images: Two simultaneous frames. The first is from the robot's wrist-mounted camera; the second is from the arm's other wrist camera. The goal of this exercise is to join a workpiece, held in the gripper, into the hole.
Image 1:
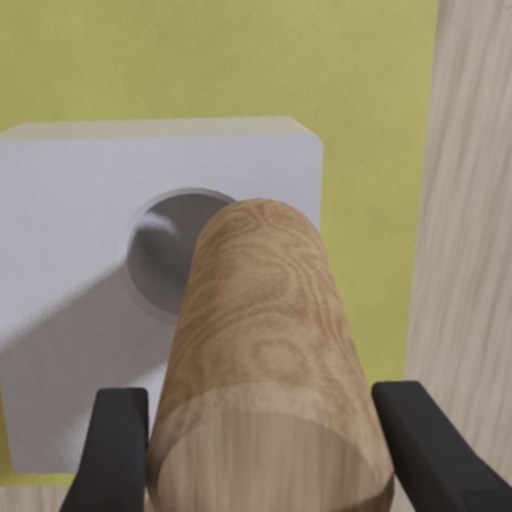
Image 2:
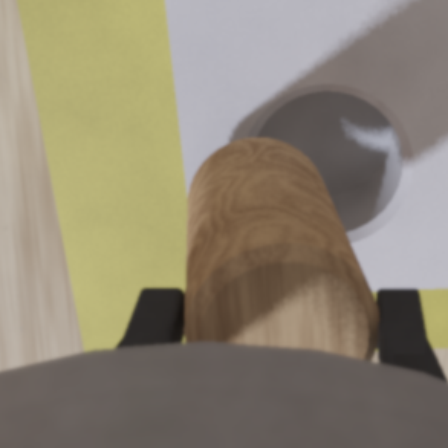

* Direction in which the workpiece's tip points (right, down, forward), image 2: [-0.17, -0.41, 0.89]
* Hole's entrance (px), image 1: (192, 260)
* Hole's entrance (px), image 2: (328, 169)
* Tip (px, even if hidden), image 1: (258, 254)
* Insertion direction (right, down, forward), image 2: [-0.07, -0.48, 0.88]
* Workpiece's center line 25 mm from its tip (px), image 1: (260, 316)
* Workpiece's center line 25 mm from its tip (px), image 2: (266, 246)
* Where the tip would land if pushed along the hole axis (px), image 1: (255, 243)
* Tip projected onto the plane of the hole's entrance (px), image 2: (258, 189)
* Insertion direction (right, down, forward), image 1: [0.01, -0.26, 0.96]
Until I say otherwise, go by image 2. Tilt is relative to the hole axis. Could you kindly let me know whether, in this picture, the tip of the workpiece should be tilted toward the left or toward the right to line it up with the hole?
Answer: The tip should be tilted toward the right.
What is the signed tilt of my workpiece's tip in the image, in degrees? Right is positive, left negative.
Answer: -6°
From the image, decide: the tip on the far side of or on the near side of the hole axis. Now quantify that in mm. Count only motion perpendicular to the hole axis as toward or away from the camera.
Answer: Far side, 4.5 mm
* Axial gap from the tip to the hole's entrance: 7.0 mm
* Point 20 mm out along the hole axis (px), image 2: (332, 205)
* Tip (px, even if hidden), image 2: (257, 202)
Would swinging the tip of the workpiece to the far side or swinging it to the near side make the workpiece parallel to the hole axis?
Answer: Near side
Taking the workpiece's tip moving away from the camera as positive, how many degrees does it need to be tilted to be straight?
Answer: -4°
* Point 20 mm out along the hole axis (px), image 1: (191, 299)
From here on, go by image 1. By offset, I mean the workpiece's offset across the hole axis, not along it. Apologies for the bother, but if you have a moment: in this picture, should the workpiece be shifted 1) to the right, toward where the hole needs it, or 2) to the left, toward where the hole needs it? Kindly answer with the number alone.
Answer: 2
